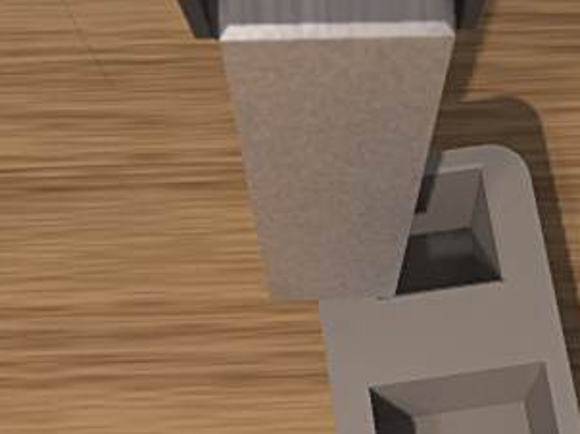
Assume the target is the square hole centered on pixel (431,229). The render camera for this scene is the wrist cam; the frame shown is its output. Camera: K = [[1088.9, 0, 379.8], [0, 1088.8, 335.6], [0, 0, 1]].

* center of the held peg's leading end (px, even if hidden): (330, 241)
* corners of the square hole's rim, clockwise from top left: (362, 182), (481, 165), (502, 278), (379, 295)
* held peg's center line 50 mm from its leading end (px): (331, 158)
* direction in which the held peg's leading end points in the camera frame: [-0.05, 0.23, 0.97]
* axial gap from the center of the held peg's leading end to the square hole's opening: 2.50 cm
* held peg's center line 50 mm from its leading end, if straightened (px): (316, 142)
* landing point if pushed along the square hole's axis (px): (335, 278)

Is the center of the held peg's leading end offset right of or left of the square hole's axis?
left

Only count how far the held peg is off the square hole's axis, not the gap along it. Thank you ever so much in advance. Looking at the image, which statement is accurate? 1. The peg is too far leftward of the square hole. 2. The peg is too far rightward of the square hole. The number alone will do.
1

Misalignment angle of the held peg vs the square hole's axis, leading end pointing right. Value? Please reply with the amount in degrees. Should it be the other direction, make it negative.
-3

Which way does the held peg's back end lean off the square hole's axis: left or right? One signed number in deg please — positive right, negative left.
3

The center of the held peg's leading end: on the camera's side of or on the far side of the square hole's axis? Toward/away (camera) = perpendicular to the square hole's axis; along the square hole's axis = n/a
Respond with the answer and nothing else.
camera's side

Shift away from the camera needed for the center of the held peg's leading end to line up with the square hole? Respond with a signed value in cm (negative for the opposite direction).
1.29

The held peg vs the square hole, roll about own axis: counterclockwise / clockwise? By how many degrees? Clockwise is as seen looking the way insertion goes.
clockwise, 6 deg

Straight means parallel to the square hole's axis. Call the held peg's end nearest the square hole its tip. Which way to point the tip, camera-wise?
Toward the camera.

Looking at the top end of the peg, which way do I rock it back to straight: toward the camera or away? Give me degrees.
Away from the camera, 4°
